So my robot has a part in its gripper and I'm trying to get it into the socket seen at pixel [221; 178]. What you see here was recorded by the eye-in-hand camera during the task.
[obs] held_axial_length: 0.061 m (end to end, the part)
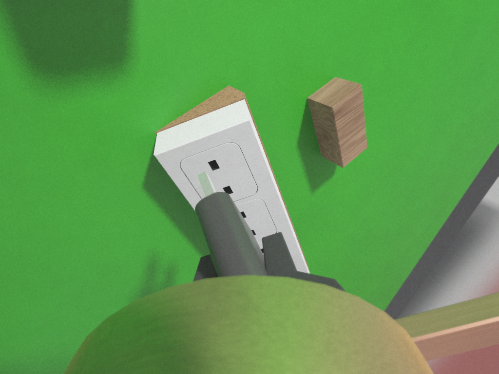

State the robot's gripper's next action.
Swing the part's tail end 14° left and 4° toward the camera, pivoting on its tip. Move the part 4.9 mm right and 19.1 mm away from the camera. Then push it straight in.

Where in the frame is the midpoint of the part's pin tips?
(213, 190)

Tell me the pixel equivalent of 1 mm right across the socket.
1.7

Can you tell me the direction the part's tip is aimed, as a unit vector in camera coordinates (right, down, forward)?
[-0.37, -0.69, 0.63]

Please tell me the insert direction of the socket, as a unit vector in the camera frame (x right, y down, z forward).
[-0.13, -0.68, 0.72]

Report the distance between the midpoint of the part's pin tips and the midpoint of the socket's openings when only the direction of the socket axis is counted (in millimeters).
29.9 mm

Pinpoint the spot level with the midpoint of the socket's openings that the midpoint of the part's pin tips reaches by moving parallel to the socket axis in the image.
(210, 153)

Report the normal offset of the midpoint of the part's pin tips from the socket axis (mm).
19.7 mm
